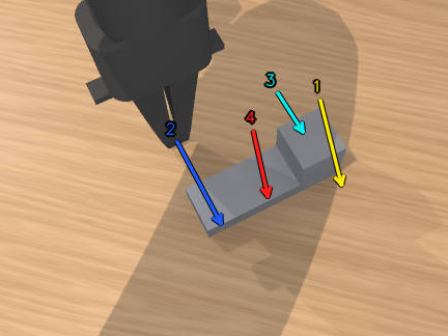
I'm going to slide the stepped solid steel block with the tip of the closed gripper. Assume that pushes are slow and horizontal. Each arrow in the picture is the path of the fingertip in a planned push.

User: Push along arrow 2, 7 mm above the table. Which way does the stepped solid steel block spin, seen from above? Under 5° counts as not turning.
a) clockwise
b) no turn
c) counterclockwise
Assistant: c
